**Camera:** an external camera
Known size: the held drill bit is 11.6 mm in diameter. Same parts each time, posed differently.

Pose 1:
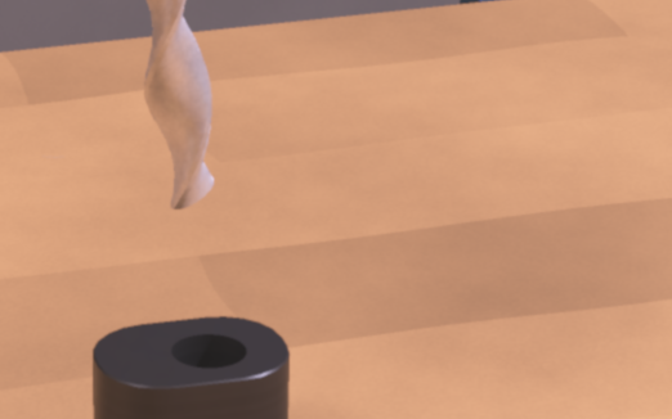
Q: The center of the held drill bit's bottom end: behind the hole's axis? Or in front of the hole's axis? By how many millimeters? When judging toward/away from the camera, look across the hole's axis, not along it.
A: Behind, 10.1 mm
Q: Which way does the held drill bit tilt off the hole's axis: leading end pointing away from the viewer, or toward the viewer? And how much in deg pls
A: Away, 9°
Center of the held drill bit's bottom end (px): (192, 193)
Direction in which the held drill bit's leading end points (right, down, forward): [0.13, 0.82, 0.56]

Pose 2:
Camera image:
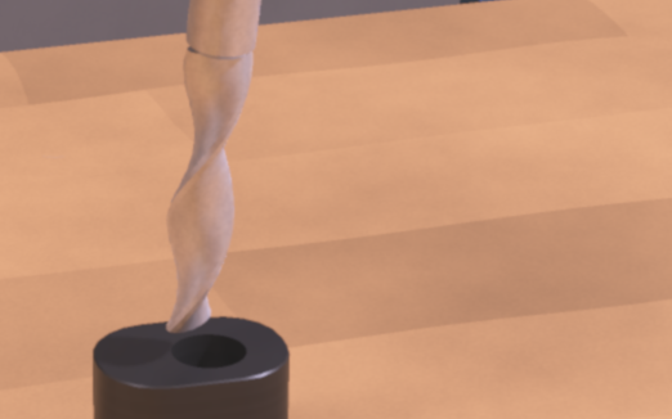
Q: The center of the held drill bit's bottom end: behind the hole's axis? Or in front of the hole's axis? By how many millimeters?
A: In front, 1.7 mm
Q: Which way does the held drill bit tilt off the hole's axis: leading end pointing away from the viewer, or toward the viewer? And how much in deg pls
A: Away, 4°
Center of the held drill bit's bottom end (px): (188, 319)
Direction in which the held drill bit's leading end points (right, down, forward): [-0.09, 0.86, 0.50]

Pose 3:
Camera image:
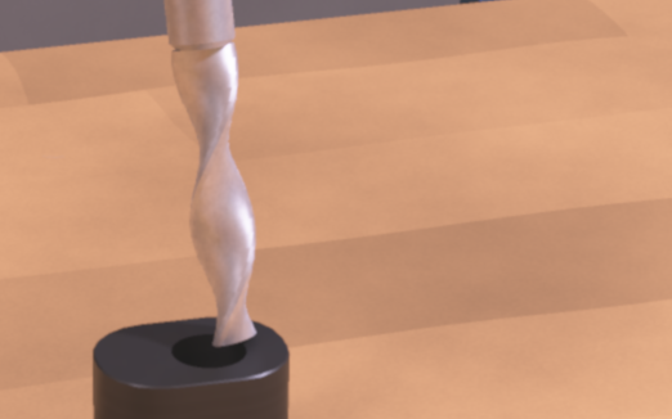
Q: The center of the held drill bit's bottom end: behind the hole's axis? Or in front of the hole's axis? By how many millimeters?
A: Behind, 2.8 mm
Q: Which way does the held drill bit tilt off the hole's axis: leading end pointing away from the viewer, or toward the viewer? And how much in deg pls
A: Toward, 14°
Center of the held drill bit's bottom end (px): (234, 338)
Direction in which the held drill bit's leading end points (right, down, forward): [0.11, 0.97, 0.20]

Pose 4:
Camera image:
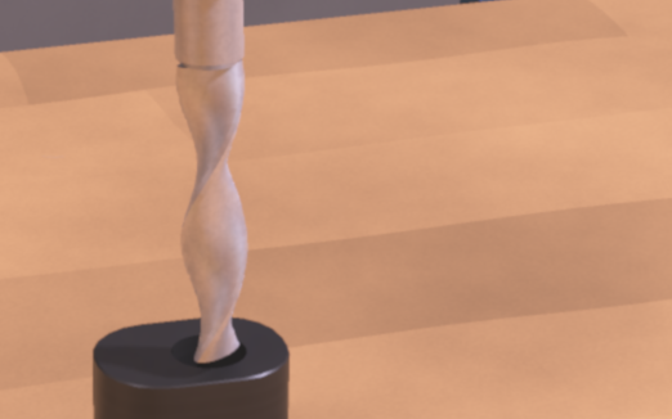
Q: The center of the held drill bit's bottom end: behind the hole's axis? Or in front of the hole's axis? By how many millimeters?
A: In front, 6.0 mm
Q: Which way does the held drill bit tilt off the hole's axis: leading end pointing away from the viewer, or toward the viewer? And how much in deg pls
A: Toward, 5°
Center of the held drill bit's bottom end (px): (216, 351)
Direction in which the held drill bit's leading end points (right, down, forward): [0.03, 0.93, 0.36]

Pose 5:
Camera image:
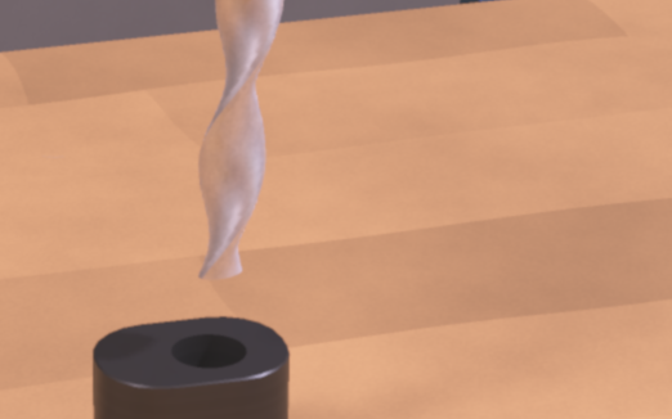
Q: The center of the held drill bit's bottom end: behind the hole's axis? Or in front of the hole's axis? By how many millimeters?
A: In front, 1.2 mm
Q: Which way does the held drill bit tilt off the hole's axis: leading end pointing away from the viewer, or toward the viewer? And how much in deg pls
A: Toward, 8°
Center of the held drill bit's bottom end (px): (220, 272)
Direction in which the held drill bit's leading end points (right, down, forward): [-0.10, 0.95, 0.30]

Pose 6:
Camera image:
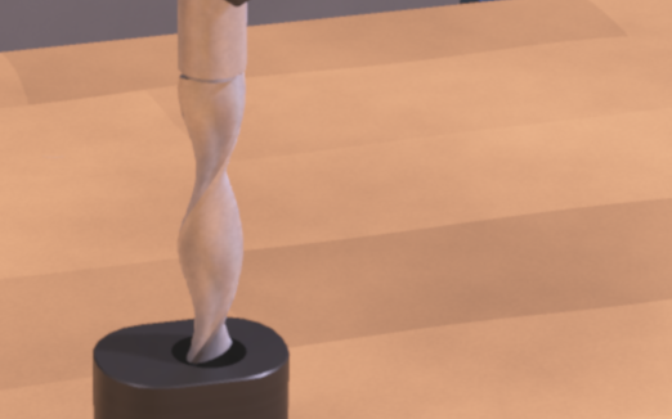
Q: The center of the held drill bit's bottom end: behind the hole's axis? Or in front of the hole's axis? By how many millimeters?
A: 0.0 mm
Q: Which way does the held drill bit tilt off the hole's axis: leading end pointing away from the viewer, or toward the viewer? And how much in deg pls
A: 0°
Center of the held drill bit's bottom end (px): (209, 350)
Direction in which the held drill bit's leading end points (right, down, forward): [0.00, 0.90, 0.44]

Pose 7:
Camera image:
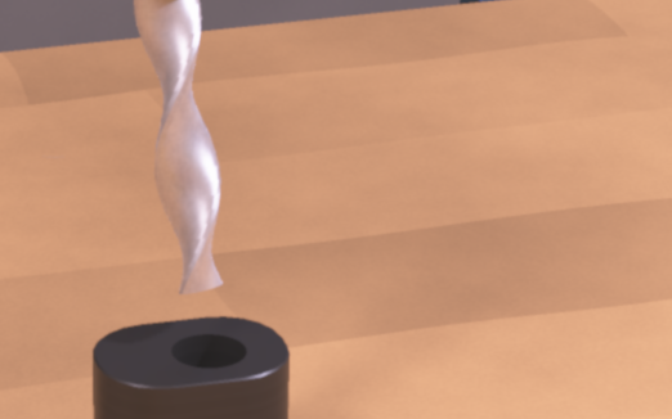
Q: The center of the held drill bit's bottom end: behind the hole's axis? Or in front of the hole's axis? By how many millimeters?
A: Behind, 6.0 mm
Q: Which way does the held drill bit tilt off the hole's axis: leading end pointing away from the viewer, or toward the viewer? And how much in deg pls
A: Toward, 17°
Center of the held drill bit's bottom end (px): (200, 288)
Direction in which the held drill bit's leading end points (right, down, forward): [0.12, 0.98, 0.15]
